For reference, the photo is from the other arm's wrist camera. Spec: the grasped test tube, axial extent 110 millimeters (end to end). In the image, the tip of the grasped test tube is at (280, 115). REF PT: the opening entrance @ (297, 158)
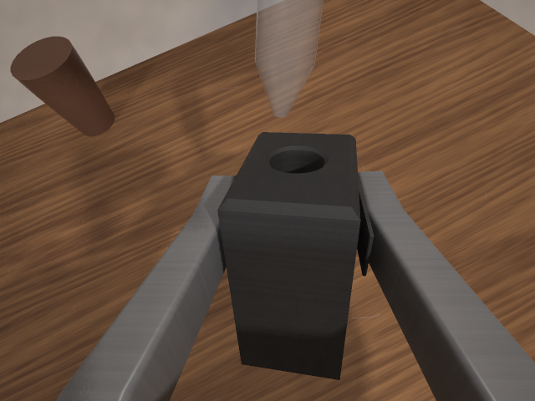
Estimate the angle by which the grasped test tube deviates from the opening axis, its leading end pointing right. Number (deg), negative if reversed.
-6.4
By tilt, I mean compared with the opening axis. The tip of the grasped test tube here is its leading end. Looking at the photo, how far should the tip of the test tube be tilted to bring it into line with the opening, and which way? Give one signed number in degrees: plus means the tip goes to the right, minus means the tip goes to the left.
6.4°
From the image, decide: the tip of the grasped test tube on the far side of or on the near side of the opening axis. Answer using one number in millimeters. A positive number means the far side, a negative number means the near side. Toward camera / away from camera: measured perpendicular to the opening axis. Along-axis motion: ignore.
2
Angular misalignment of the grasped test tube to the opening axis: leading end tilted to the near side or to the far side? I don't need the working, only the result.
near side
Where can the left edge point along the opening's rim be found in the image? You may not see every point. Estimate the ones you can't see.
(269, 159)
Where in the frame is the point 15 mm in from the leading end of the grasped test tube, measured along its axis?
(285, 51)
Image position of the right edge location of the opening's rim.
(324, 157)
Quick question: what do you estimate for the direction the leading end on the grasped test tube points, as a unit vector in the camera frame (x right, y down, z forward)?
[-0.07, 0.85, 0.52]
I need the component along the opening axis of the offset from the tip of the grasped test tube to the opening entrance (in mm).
11
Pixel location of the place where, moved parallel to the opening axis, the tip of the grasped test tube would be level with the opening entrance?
(281, 155)
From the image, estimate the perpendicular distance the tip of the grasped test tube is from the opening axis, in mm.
5
